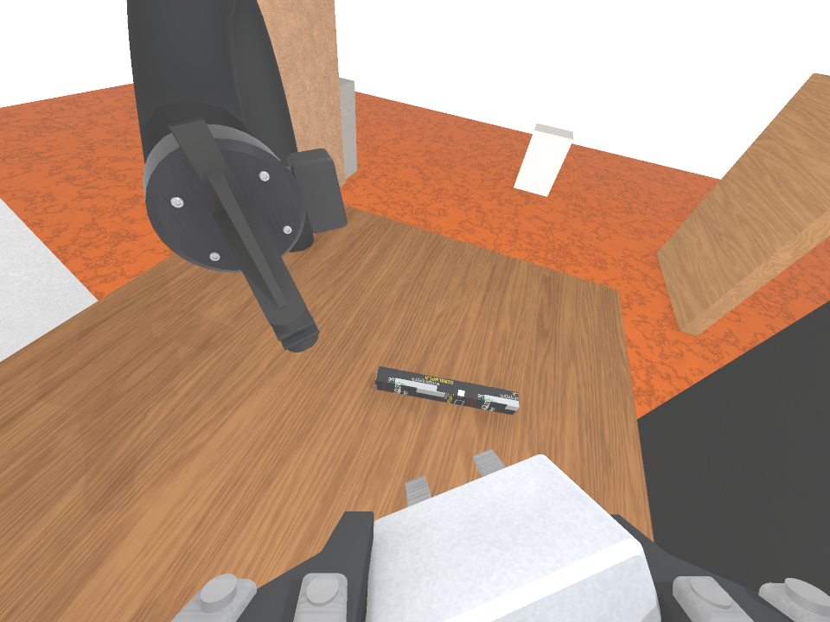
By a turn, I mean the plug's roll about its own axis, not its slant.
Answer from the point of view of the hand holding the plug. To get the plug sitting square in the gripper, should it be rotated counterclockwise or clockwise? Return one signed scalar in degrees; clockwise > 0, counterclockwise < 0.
20
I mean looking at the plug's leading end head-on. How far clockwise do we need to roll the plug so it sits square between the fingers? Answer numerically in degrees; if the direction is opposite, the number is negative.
-20
